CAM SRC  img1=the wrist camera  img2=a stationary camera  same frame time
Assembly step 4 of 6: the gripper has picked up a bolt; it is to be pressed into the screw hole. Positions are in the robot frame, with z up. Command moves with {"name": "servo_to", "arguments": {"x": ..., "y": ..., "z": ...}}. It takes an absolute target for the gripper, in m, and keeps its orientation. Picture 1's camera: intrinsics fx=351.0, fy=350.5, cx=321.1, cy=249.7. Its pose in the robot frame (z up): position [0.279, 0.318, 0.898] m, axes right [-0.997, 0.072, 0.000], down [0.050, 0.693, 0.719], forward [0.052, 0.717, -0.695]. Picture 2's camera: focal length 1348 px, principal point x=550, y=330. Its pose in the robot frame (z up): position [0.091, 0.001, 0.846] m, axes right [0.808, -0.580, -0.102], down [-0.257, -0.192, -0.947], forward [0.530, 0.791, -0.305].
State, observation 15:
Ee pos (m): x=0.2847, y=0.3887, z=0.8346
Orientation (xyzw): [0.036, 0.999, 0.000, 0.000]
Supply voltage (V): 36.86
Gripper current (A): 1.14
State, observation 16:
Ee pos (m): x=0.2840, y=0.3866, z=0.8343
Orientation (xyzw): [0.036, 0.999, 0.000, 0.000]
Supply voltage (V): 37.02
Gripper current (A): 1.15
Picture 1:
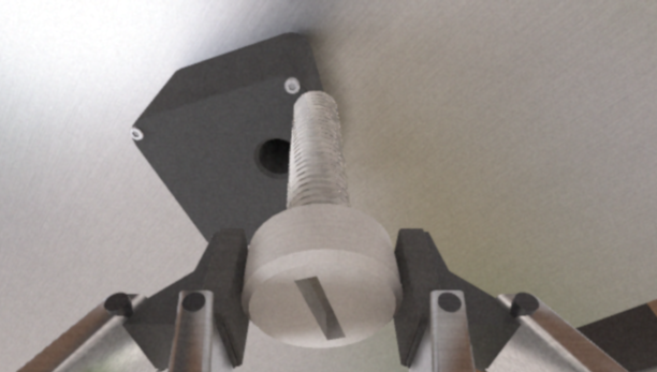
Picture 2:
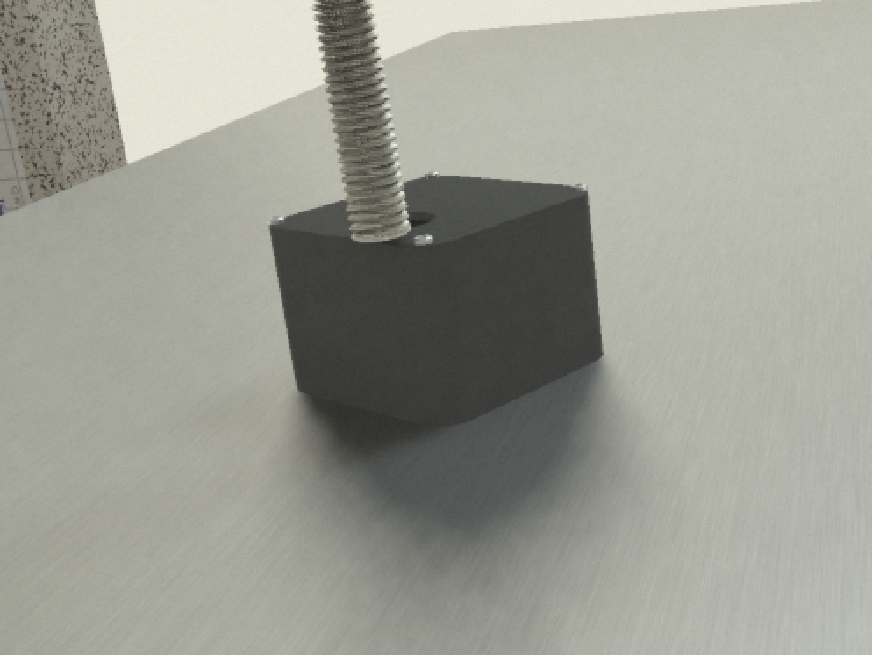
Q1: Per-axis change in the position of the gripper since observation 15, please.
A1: x=-0.0007, y=-0.0021, z=-0.0003
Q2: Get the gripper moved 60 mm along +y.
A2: {"name": "servo_to", "arguments": {"x": 0.2840, "y": 0.4466, "z": 0.8343}}
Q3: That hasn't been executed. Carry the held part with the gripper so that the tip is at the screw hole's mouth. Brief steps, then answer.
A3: Now at x=0.2840, y=0.3866, z=0.8343
Move by x=0.0206, y=0.0237, z=-0.0031
x: 0.2840 + 0.0206 = 0.3046
y: 0.3866 + 0.0237 = 0.4103
z: 0.8343 - 0.0031 = 0.8312
So: {"name": "servo_to", "arguments": {"x": 0.3046, "y": 0.4103, "z": 0.8312}}
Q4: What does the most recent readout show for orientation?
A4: [0.036, 0.999, 0.000, 0.000]
